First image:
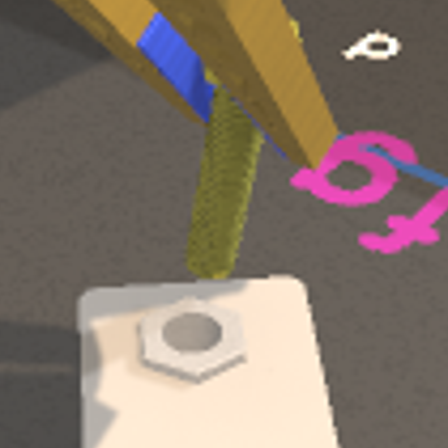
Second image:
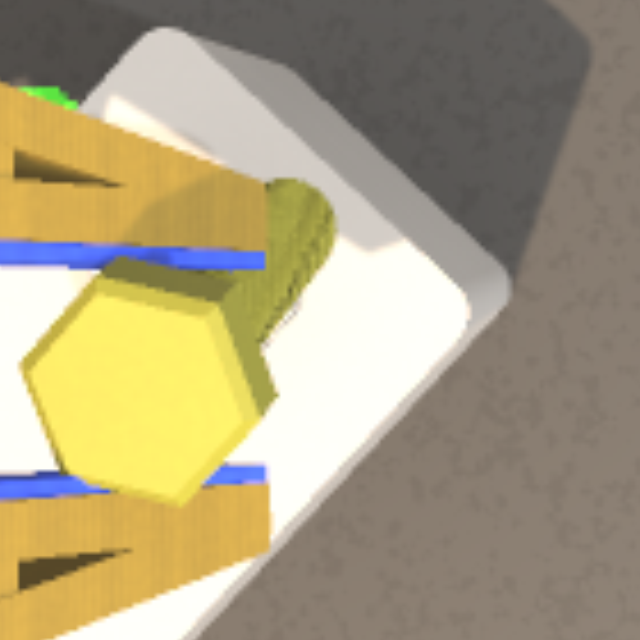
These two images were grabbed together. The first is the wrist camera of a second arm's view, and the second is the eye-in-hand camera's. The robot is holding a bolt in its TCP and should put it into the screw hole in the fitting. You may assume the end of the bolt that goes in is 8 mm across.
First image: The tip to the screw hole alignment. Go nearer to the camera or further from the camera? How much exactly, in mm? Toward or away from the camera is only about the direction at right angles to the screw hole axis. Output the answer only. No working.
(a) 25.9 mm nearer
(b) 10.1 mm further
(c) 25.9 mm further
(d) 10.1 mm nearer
d
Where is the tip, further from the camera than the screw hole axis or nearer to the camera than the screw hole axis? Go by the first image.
Further
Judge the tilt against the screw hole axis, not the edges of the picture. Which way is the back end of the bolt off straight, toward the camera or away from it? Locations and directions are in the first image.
Toward the camera, by 8°.
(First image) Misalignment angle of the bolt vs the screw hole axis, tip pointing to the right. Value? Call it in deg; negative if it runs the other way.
-8
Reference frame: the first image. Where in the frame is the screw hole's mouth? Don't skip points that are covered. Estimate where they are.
(192, 332)
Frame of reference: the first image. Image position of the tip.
(209, 262)
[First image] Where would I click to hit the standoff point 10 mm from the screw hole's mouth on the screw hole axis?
(191, 282)
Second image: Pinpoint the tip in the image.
(288, 226)
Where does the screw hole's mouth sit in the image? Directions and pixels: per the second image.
(188, 286)
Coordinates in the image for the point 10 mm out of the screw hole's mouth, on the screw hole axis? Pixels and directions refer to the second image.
(159, 291)
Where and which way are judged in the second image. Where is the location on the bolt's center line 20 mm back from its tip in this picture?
(233, 287)
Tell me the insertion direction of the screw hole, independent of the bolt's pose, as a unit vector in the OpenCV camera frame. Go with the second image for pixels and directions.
[0.10, -0.07, 0.99]
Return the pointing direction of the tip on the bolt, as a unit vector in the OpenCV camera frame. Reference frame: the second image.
[0.12, -0.26, 0.96]
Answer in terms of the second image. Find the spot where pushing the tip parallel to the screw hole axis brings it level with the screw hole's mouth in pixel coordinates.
(301, 225)
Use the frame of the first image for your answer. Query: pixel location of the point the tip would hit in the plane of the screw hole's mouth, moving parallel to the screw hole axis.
(209, 289)
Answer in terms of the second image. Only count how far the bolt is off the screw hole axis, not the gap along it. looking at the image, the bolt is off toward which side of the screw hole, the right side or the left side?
the right side
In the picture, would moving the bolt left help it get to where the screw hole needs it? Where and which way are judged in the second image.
Yes
